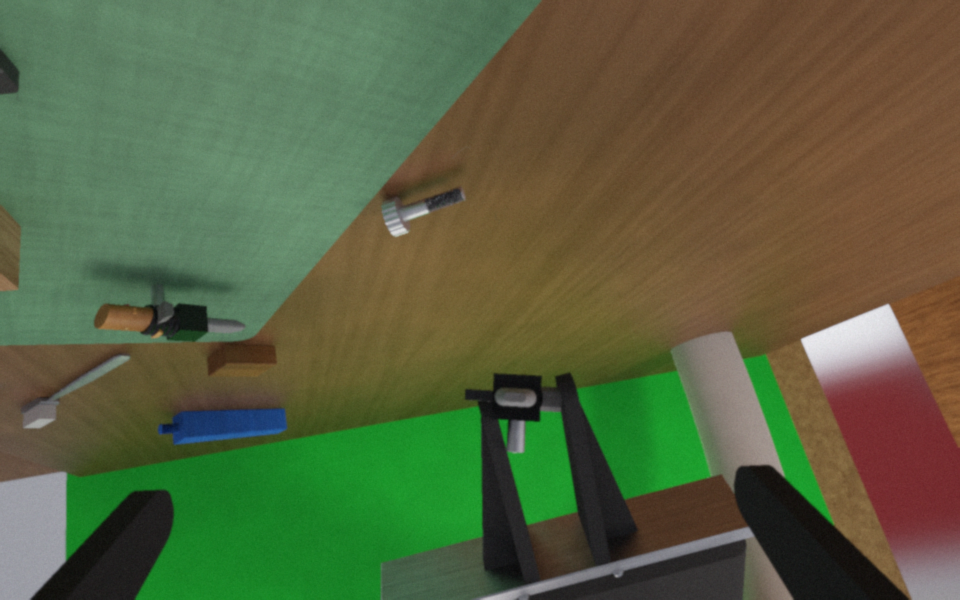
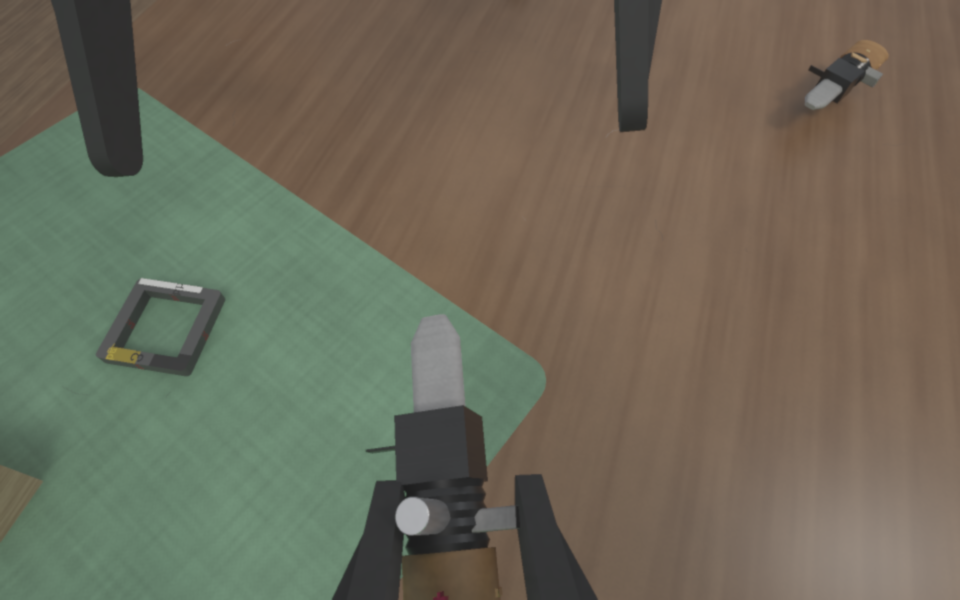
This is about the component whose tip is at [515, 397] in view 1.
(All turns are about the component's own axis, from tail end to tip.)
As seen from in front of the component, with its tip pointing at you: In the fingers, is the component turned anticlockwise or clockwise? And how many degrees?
clockwise, 17.5°
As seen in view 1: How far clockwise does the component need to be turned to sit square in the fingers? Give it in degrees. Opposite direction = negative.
-17.5
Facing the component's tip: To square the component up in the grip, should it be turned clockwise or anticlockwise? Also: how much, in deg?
anticlockwise, 17.5°
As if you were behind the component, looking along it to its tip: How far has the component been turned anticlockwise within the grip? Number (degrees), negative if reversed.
17.5
